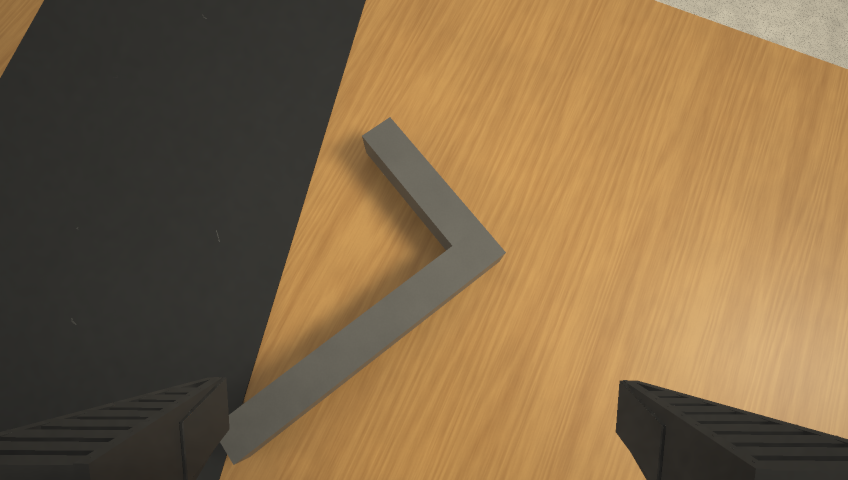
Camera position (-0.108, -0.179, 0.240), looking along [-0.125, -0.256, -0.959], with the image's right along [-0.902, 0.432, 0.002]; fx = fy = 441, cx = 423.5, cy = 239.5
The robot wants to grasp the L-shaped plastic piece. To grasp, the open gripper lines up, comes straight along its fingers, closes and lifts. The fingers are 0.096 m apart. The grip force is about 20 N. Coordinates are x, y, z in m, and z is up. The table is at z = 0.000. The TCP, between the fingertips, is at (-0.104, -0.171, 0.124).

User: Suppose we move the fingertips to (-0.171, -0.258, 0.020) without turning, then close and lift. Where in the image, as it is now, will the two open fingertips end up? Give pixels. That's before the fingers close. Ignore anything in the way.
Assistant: (376, 180) and (553, 181)

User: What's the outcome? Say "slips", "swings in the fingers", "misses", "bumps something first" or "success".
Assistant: slips

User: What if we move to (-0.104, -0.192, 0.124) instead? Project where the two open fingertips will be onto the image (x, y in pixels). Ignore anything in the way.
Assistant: (202, 325) and (572, 328)
